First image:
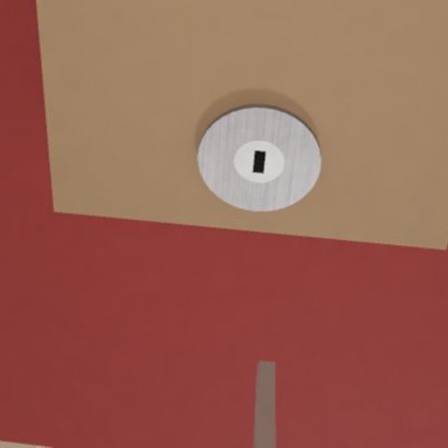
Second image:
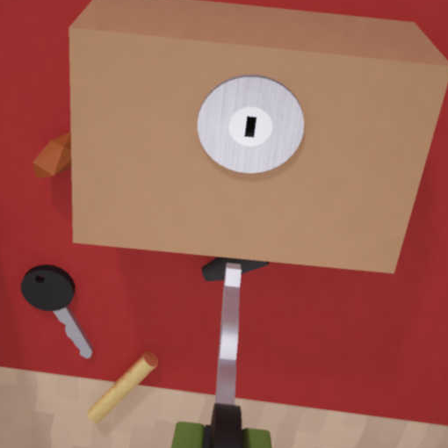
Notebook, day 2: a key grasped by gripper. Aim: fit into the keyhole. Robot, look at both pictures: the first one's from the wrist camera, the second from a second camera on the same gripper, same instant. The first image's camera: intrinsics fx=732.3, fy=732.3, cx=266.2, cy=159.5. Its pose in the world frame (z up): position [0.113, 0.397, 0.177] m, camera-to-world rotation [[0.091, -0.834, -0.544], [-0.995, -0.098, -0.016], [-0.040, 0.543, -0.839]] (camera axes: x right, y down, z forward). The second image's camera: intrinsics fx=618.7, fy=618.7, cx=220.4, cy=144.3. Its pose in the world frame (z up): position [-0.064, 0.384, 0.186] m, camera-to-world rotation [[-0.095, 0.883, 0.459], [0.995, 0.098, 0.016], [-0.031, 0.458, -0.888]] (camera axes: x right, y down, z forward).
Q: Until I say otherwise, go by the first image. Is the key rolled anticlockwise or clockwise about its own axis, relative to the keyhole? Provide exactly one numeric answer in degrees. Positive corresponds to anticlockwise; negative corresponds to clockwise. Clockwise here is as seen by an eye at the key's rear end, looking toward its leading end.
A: -1
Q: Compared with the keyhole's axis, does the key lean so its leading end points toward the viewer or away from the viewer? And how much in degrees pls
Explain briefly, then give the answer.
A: Leading end at (265, 365)
10 mm back along its center line: (264, 405)
If it were straight, that would be at (262, 413)
The difference has a component of 7.4 px toward the viewer
At about 4.0 px/mm, that's 7.4 / 4.0 = 1.8 mm
Its rear end leans asin(1.8 / 10) = 10° that way, so its leading end points away from the viewer
Answer: Away, 10°
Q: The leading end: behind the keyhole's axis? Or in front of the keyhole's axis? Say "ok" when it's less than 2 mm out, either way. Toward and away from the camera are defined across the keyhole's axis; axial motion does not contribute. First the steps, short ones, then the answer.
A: The first image: leading end at (265, 365), keyhole at (259, 161)
The second image: leading end at (233, 266), keyhole at (250, 126)
Let g be the gap along the axis, d the offset away from the first image's camera, and s the offset to the right in the first image
s ≈ 4.2 mm
In the first image it looks 35.6 mm out along the axis: 0.55 g + 0.84 d - 0.02 s = 35.6
In the second image it looks 27.4 mm out along the axis: 0.43 g - 0.9 d - 0.1 s = 27.4
Solving: g = 64.8 mm, d = 0.1 mm
Answer: ok
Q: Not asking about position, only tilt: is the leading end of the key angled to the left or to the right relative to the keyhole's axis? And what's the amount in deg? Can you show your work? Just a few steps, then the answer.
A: Leading end at (265, 365)
10 mm back along its center line: (264, 405)
If it were straight, that would be at (262, 413)
The difference has a component of 1.3 px to the right
At about 6.11 px/mm, that's 1.3 / 6.11 = 0.2 mm
Its rear end leans asin(0.2 / 10) = 1° that way, so its leading end points to the left
Answer: Left, 1°
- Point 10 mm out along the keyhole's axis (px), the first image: (257, 184)
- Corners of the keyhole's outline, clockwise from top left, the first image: (254, 149), (266, 151), (263, 173), (252, 172)
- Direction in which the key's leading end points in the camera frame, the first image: [0.01, -0.38, 0.92]
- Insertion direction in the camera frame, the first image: [0.04, -0.54, 0.84]
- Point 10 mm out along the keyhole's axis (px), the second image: (250, 142)
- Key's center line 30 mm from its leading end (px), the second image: (224, 412)
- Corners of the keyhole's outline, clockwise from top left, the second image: (246, 115), (257, 116), (254, 137), (244, 136)
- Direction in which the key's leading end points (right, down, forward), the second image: [0.06, -0.61, 0.79]
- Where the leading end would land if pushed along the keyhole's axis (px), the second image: (236, 125)
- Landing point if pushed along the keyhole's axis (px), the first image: (276, 164)
